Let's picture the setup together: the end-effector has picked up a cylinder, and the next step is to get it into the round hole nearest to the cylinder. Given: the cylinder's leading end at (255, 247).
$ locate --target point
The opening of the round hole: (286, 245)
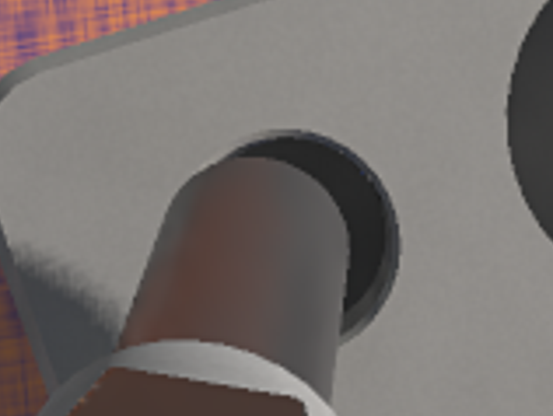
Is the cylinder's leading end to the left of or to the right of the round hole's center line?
Left

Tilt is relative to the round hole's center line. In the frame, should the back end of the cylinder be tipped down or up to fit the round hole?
up

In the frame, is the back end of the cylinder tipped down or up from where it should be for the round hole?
down

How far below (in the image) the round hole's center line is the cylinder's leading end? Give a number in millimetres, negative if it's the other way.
-0.4

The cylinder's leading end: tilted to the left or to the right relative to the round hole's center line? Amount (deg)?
Right, 3 degrees

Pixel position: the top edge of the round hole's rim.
(284, 136)

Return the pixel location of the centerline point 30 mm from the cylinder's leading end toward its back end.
(226, 365)

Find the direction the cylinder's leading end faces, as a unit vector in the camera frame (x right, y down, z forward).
[0.00, -0.51, 0.86]

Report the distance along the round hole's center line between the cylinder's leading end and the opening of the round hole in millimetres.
Can't tell exactly from nearly end-on: about 0 to 18 mm. A side view would help.

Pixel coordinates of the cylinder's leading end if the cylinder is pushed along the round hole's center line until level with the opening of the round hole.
(260, 242)

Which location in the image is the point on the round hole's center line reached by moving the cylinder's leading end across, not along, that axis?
(283, 251)
